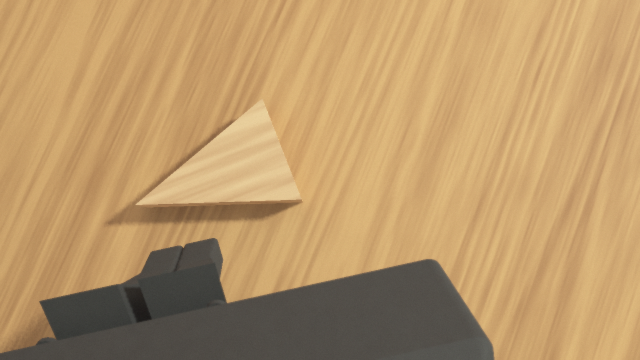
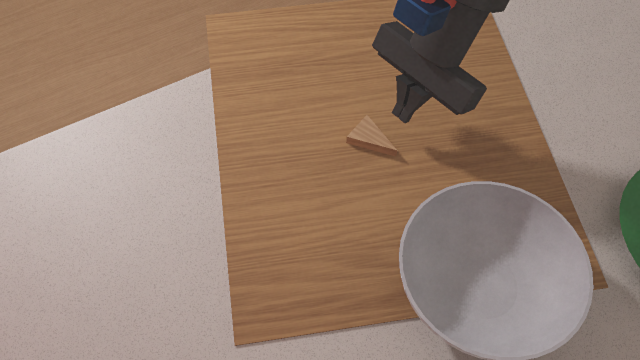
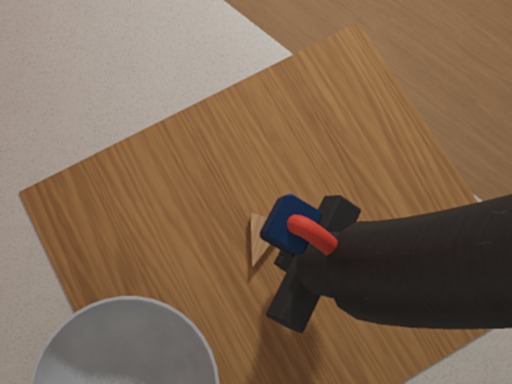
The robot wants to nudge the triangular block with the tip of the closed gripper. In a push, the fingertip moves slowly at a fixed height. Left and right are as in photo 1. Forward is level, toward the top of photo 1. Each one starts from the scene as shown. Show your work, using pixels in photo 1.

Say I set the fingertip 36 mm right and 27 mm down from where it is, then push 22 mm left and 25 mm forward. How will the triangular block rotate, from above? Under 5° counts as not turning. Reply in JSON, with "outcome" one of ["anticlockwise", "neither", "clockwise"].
Center of mass: (236, 169)
Path: (309, 254) to (248, 183)
The line of the push goes through the center of mass.
The fingertip meets that side 39° from head-on, so it slides along it, and the force ends up right of the center of mass.
That turns it counterclockwise.
Answer: {"outcome": "anticlockwise"}

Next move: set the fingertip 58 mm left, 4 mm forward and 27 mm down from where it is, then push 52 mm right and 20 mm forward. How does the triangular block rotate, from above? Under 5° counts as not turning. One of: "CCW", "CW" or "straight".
Center of mass: (236, 169)
Path: (44, 242) to (193, 185)
The line of the push goes through the center of mass.
That leaves almost no lever to turn it.
Answer: straight

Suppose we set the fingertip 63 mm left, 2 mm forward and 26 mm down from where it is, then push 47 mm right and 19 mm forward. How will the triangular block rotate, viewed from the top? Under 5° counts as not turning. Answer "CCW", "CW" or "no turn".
Center of mass: (236, 169)
Path: (27, 248) to (164, 196)
The line of the push goes through the center of mass.
That leaves almost no lever to turn it.
Answer: no turn
